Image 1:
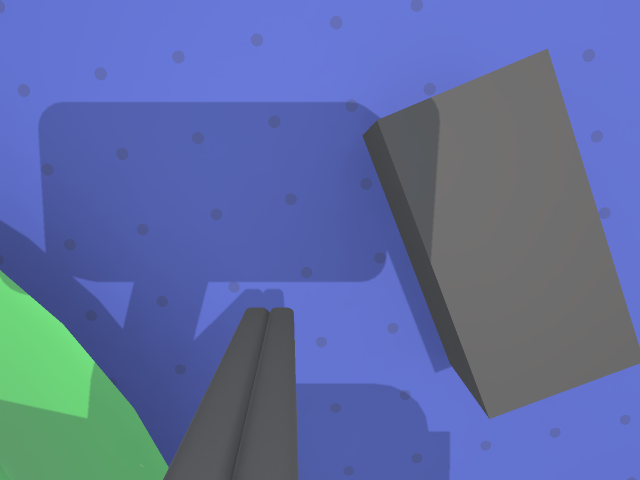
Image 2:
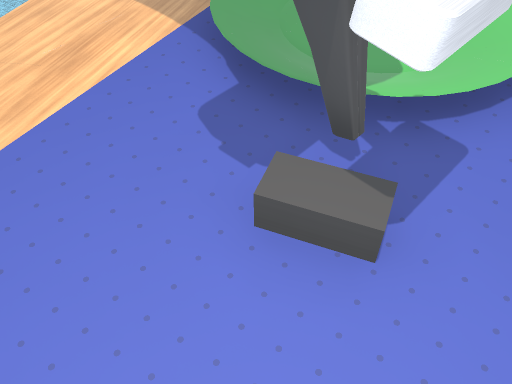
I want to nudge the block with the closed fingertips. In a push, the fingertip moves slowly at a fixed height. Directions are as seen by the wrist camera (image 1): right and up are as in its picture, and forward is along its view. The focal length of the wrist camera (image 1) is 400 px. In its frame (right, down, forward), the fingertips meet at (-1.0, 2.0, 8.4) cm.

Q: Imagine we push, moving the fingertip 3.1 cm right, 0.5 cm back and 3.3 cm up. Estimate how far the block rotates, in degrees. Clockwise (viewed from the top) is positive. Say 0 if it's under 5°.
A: 21
